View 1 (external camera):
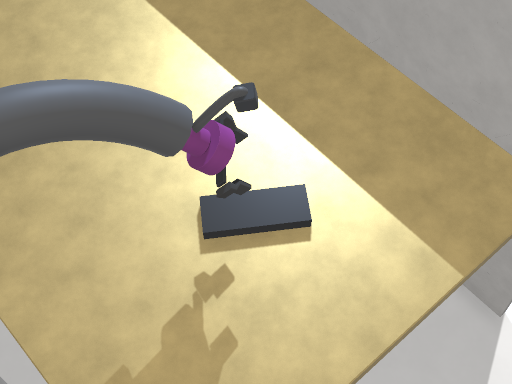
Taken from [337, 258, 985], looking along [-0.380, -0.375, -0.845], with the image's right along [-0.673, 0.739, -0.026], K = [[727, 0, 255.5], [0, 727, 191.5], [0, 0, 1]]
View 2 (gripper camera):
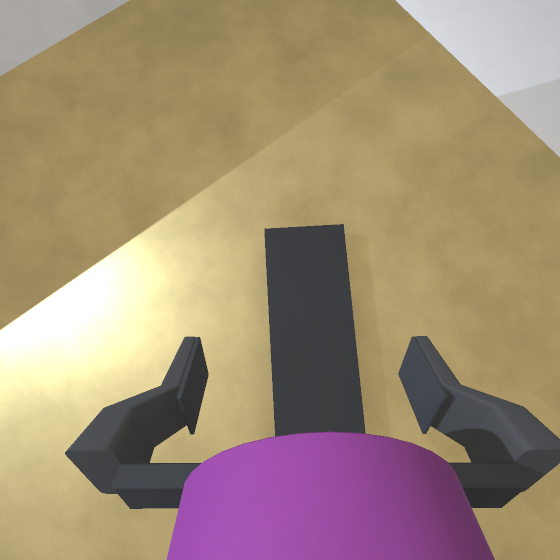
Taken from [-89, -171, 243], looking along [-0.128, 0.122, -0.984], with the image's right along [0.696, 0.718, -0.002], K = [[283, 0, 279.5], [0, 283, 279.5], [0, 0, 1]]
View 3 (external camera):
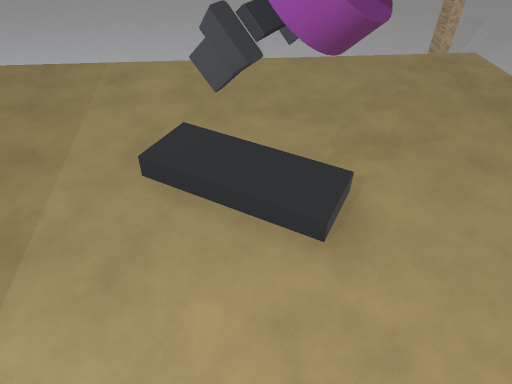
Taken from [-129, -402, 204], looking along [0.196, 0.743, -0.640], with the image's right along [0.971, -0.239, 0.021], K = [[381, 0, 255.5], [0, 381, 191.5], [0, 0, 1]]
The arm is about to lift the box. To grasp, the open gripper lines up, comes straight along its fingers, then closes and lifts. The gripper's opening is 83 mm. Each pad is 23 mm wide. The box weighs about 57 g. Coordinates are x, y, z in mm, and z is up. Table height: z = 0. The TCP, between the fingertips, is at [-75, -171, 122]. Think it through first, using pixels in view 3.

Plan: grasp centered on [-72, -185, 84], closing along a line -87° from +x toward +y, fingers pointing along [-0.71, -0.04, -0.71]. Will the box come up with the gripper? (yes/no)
Open fingertips: [241, 86] and [278, 146]
Their height above the table: 84 mm
Way in: clear.
Between the pads: nothing. They close 78 mm to the side of it.
Answer: no
